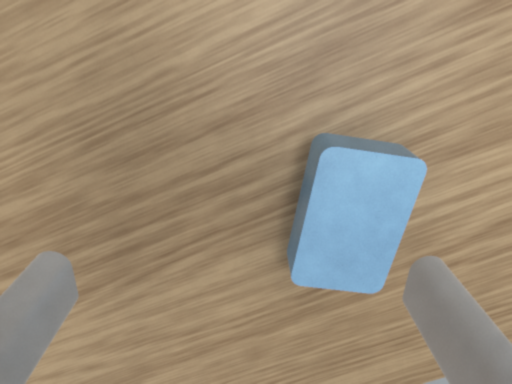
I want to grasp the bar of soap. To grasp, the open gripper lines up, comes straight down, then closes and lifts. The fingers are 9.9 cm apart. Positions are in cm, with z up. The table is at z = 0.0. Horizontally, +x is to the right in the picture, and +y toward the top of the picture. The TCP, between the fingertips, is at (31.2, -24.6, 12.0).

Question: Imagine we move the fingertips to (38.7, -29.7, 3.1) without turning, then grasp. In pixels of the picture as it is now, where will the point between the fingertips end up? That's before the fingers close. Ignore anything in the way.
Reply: (372, 250)

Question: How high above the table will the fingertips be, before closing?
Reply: 3.1 cm

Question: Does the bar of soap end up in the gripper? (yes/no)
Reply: no
